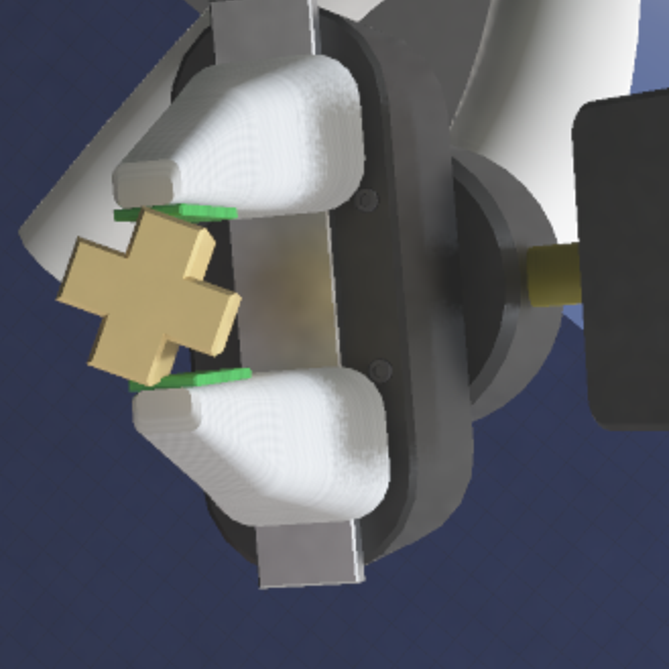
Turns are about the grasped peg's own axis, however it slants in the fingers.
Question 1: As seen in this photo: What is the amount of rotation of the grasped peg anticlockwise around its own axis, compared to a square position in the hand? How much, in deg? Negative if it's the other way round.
-24
